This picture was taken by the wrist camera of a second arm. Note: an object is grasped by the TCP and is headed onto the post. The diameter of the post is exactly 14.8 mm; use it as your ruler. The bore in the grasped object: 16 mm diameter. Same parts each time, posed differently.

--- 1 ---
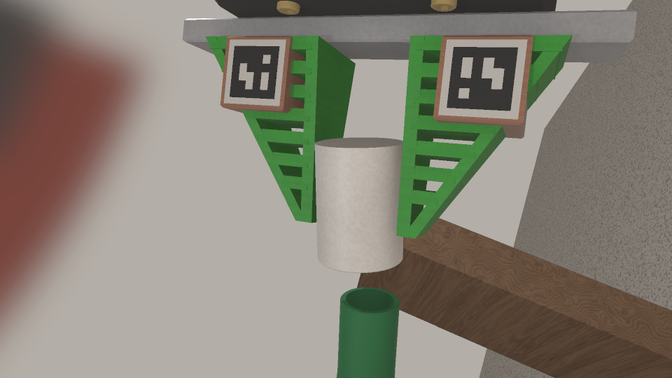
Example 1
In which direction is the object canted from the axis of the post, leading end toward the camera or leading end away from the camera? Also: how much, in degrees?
Toward, 1 degree
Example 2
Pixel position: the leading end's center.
x=360, y=257
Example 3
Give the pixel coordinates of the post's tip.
x=369, y=299
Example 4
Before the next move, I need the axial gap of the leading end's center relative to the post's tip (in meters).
0.0117 m

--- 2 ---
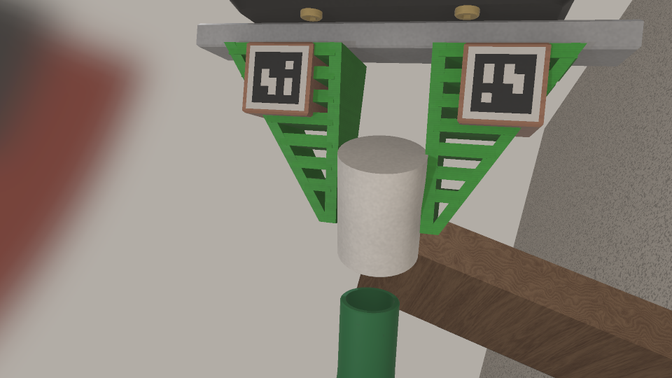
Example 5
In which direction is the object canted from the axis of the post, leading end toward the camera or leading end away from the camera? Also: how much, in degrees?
Away, 16 degrees
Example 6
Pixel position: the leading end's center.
x=377, y=251
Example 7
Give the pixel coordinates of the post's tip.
x=369, y=299
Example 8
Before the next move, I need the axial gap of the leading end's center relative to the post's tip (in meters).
0.0106 m

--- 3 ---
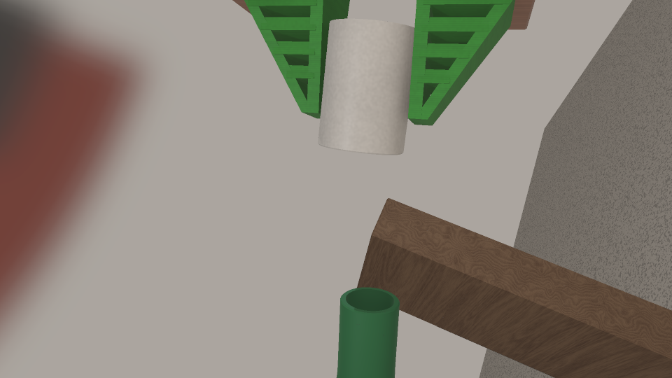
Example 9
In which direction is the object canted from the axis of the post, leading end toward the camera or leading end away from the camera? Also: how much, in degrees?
Toward, 3 degrees
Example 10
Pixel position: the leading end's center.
x=360, y=148
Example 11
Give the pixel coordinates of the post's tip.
x=369, y=299
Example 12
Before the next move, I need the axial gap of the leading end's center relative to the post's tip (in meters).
0.0373 m

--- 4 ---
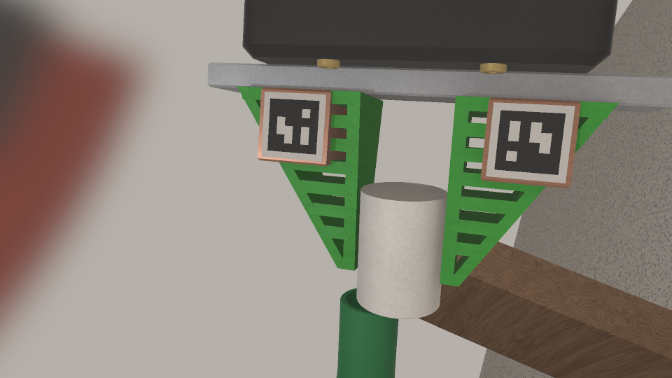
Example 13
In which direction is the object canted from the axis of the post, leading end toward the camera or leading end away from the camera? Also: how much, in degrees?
0 degrees
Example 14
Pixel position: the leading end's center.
x=397, y=299
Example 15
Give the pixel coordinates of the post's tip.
x=369, y=299
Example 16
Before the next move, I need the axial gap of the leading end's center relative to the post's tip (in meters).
0.0004 m

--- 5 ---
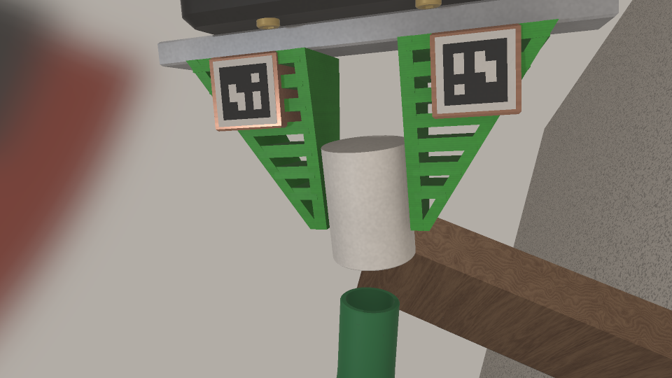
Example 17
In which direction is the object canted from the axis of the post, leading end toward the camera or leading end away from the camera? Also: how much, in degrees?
Away, 3 degrees
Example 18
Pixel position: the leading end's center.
x=374, y=253
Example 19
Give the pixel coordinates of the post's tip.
x=369, y=299
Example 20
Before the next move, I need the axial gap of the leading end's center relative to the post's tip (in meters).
0.0114 m

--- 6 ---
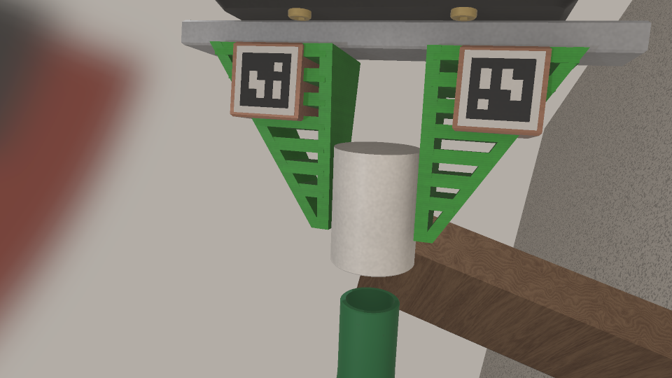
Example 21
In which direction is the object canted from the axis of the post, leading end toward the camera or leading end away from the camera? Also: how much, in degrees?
0 degrees
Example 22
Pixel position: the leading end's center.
x=372, y=260
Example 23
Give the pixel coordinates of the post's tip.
x=369, y=299
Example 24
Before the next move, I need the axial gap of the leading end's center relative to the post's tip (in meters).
0.0103 m

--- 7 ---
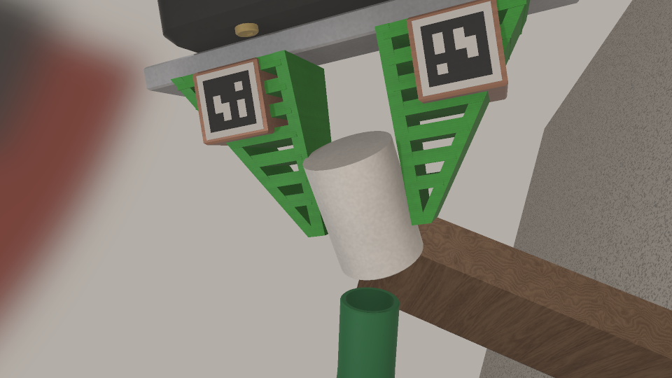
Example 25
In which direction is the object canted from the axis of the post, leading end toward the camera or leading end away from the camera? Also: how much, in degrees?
Away, 11 degrees
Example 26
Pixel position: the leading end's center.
x=381, y=255
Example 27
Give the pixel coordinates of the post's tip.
x=369, y=299
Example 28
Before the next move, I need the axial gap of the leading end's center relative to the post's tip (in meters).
0.0126 m

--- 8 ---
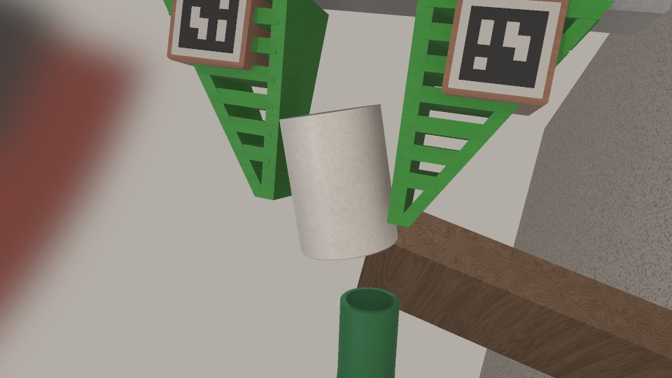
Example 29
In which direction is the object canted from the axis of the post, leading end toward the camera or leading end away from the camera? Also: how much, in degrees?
Toward, 3 degrees
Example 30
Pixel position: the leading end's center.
x=349, y=244
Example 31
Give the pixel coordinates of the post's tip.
x=369, y=299
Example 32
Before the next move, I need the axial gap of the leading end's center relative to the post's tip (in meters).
0.0197 m
